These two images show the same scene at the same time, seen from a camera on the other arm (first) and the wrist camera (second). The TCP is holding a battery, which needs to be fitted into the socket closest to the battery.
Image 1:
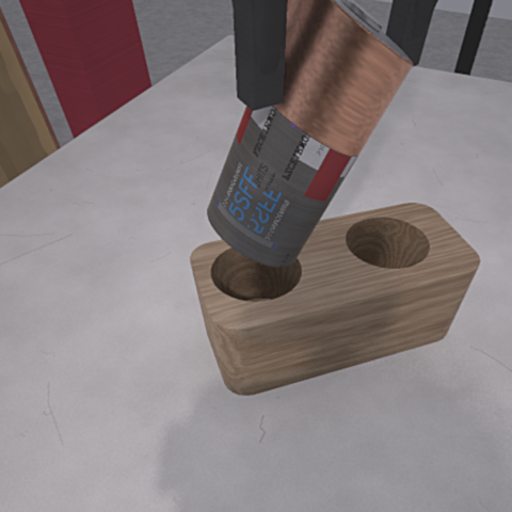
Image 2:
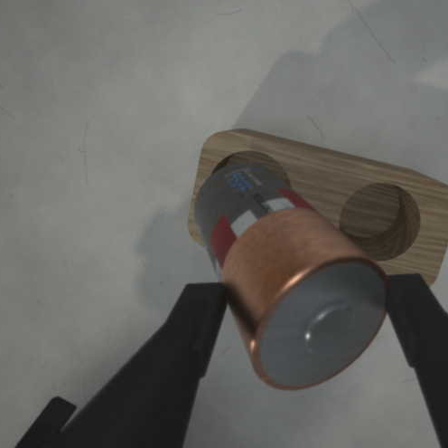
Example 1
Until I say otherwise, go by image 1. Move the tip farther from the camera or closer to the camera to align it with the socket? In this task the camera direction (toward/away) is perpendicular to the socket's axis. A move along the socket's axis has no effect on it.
Farther
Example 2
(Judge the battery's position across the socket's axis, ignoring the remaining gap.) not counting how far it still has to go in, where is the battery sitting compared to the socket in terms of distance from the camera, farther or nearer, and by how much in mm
nearer, 1.4 mm
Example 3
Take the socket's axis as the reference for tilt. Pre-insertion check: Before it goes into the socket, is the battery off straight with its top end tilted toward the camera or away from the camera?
Its top end is tilted 3° away from the camera.
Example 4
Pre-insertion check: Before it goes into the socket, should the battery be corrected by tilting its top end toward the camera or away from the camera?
Its top end should be tilted 3° toward the camera.
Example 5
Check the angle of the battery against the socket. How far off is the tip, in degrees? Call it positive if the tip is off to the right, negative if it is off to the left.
-28°
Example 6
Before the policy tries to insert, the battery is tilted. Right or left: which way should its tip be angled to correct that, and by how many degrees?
Right, 28 degrees
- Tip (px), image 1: (253, 233)
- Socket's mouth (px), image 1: (256, 270)
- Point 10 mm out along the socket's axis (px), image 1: (254, 246)
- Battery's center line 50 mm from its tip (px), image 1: (334, 68)
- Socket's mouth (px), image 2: (249, 192)
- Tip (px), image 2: (241, 205)
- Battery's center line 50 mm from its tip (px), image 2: (304, 293)
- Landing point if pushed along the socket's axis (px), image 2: (247, 195)
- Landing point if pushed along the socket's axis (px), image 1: (256, 272)
